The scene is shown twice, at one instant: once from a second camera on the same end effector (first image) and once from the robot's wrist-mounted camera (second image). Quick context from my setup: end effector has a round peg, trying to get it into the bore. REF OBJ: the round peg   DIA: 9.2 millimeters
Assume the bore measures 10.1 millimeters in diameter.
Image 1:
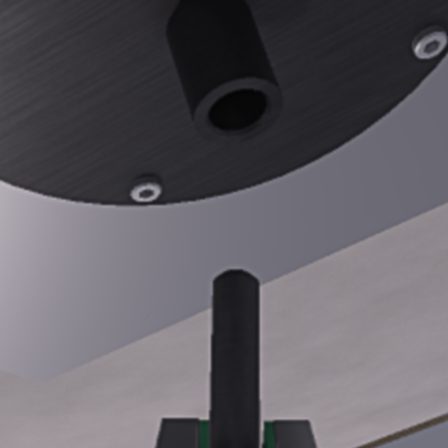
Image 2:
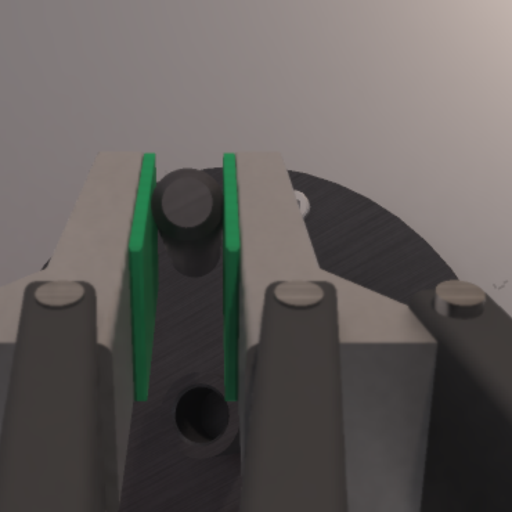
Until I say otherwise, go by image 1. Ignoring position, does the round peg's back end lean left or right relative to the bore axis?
left

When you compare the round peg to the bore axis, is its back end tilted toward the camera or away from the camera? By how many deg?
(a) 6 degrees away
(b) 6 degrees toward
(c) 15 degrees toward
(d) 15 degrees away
b

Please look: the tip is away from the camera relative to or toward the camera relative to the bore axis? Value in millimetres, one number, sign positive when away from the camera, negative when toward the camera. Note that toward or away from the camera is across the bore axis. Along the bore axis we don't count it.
+26.4

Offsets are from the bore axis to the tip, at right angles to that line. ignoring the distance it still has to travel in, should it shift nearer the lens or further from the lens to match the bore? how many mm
nearer the lens, 26.4 mm

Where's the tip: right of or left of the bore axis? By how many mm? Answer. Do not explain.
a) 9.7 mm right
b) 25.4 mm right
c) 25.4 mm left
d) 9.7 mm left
d

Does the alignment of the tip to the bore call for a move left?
no
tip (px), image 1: (236, 277)
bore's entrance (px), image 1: (239, 113)
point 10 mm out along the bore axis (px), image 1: (256, 162)
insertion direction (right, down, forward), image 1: [-0.30, -0.91, 0.30]
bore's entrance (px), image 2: (200, 414)
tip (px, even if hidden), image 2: (194, 252)
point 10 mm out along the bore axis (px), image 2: (183, 415)
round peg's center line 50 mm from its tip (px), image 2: (188, 207)
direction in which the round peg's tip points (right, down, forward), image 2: [0.00, 0.22, 0.98]
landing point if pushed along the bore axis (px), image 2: (218, 264)
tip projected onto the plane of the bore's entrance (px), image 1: (215, 210)

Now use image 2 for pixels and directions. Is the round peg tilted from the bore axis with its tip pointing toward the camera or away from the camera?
away

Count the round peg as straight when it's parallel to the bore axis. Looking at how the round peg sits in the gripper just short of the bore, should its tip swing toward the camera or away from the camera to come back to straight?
Its tip should swing 17° toward the camera.
